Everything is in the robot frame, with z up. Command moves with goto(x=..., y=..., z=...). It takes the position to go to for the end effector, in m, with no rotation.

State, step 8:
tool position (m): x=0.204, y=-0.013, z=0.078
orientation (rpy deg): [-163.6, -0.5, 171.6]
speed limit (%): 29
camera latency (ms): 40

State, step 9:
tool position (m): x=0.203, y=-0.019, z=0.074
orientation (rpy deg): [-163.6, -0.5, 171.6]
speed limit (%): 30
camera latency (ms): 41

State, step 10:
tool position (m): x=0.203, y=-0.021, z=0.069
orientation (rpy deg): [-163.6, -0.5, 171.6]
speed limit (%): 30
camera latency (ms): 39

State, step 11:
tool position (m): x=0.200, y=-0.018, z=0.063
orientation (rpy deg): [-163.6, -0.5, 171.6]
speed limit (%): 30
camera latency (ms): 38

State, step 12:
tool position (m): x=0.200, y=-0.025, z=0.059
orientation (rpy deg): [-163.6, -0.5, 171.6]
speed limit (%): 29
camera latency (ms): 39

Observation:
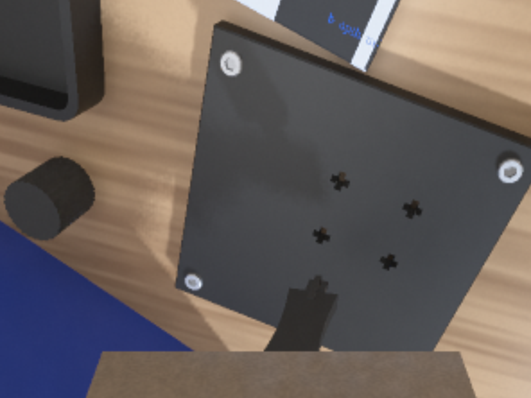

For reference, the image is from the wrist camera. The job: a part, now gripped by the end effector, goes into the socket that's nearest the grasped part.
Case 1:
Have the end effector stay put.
goto(x=0.200, y=-0.025, z=0.059)

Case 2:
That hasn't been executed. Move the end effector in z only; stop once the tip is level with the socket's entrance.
goto(x=0.200, y=-0.025, z=0.040)

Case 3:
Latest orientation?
[-163.6, -0.5, 171.6]

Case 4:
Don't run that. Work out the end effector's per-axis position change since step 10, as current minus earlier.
x=-0.003, y=-0.004, z=-0.010
